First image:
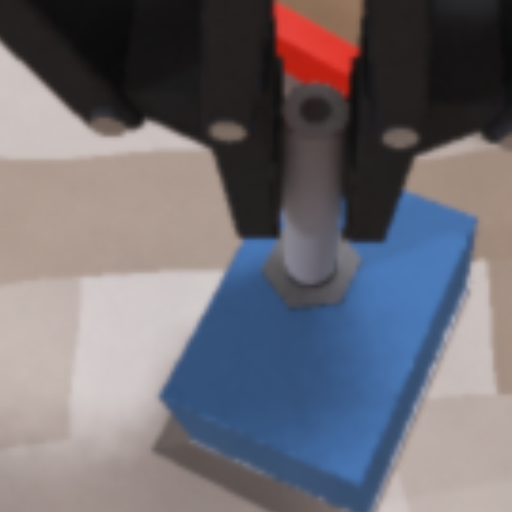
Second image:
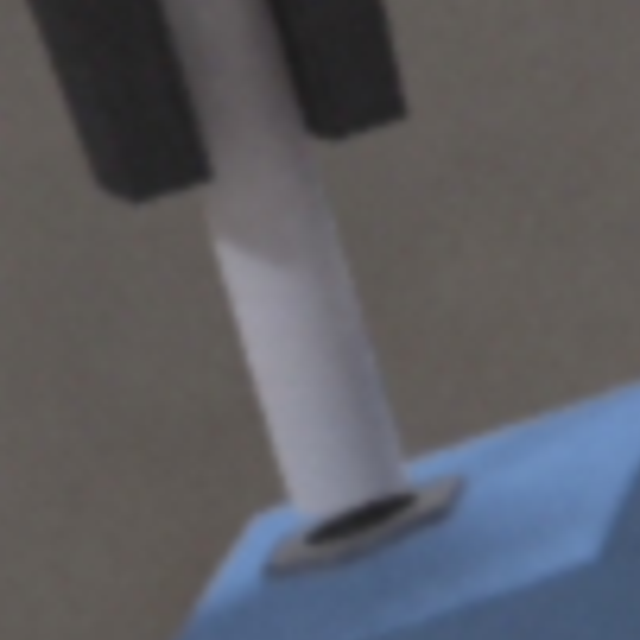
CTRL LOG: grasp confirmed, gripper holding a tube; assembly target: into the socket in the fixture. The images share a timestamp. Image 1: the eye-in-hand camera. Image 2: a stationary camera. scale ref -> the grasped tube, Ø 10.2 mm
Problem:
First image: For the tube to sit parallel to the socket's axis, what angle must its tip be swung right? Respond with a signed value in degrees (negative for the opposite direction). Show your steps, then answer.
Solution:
Tip at (310, 260)
50 mm back along its center line: (315, 124)
If it were straight, that would be at (281, 125)
The difference has a component of 32.9 px right
At about 6.63 px/mm, that's 32.9 / 6.63 = 5.0 mm
Its rear end leans asin(5.0 / 50) = 6° that way, so its tip points left
So: 6
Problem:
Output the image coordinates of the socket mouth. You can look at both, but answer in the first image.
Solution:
(311, 264)
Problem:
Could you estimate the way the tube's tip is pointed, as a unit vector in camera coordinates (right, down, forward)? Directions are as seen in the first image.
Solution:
[-0.06, 0.44, 0.89]
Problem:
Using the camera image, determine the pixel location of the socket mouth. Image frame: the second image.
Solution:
(360, 518)
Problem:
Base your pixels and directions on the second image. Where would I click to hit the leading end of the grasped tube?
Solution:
(351, 495)
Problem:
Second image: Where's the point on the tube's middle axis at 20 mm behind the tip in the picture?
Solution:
(285, 273)
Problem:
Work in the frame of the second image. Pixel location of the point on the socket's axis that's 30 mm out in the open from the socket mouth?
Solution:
(229, 197)
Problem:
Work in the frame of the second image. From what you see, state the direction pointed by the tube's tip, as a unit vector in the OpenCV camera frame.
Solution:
[0.28, 0.93, 0.25]
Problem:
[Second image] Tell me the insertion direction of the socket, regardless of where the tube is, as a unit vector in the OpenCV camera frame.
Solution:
[0.37, 0.89, 0.26]
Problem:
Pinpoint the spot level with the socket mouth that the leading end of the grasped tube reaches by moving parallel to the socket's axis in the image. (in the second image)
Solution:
(360, 518)
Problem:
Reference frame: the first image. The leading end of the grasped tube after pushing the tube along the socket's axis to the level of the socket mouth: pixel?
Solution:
(311, 264)
